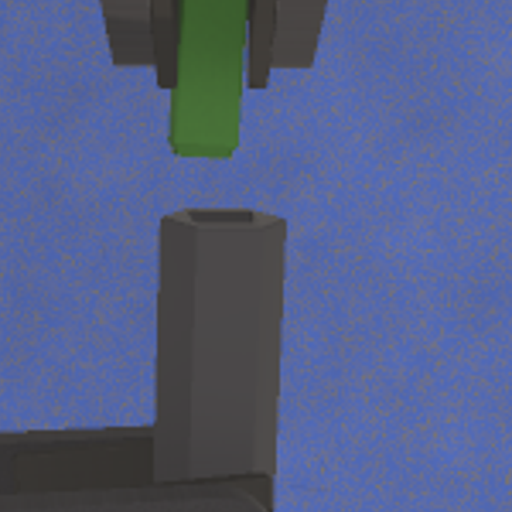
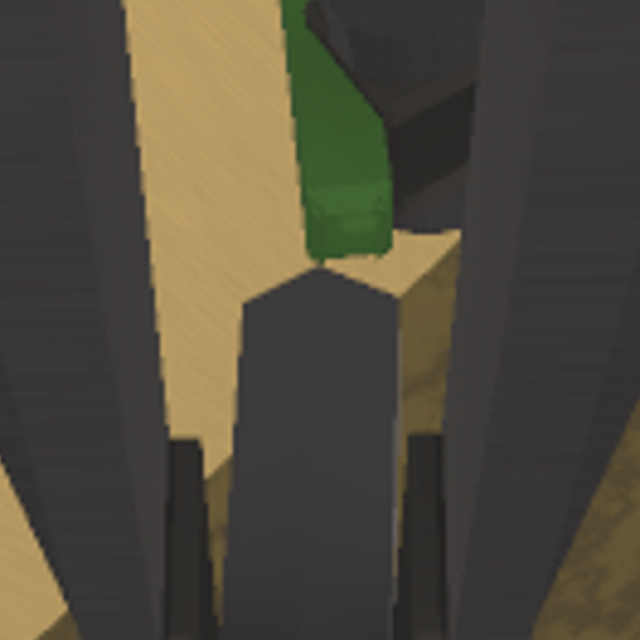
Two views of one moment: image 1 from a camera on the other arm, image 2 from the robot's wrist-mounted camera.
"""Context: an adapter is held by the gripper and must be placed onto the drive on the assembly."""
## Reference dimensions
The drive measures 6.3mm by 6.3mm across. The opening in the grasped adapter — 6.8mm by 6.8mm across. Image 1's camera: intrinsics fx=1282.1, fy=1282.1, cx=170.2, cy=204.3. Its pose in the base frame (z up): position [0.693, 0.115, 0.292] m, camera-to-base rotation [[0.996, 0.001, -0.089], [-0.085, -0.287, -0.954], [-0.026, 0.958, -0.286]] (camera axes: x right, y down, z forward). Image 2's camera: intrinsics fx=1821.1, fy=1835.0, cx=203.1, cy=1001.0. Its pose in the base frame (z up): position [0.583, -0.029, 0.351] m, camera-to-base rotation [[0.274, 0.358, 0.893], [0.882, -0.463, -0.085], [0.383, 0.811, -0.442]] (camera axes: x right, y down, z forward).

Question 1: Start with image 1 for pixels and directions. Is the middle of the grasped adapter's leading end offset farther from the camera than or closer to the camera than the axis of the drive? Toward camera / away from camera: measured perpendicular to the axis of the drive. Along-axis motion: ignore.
Farther

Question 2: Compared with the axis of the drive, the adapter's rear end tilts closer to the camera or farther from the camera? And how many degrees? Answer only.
7° farther

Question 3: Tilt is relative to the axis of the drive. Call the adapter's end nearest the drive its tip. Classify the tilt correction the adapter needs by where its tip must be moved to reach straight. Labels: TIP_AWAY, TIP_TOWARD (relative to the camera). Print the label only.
TIP_AWAY
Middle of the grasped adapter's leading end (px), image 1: [223, 217]
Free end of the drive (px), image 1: [201, 157]
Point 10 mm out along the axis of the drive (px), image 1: [194, 257]
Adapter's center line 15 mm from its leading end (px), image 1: [218, 359]
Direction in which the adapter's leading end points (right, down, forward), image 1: [0.03, -0.98, -0.17]
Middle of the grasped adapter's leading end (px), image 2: [323, 329]
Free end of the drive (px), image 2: [350, 234]
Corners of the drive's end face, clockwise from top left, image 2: [313, 208], [386, 200], [386, 259], [316, 267]
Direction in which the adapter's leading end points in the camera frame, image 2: [0.06, -0.92, 0.39]
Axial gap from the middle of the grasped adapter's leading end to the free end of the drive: 6.0 mm
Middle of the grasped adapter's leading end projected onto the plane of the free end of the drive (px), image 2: [316, 271]
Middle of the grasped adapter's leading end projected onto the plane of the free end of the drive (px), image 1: [227, 158]

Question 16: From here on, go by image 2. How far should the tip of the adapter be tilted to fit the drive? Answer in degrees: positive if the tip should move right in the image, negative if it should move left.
-7°
